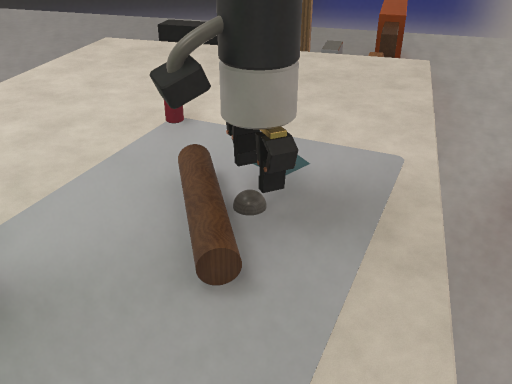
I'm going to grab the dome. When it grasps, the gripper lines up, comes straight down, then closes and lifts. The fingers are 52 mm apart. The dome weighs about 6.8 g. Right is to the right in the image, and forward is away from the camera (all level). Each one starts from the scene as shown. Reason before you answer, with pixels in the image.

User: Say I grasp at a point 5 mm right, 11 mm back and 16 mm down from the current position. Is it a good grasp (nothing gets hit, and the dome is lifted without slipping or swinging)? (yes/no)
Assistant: Open fingertips: [253, 182] and [274, 205]
Their height above the table: 11 mm
Way in: clear.
The fingers overlap it by 6 mm from their tips.
They meet a corner or a slope.
That's too steep for friction to hold.
Answer: no

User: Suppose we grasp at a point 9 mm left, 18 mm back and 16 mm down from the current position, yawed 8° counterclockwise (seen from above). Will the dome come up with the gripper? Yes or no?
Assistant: Open fingertips: [236, 186] and [263, 207]
Their height above the table: 12 mm
Way in: clear.
The fingers overlap it by 6 mm from their tips.
They meet a corner or a slope.
That's too steep for friction to hold.
Answer: No
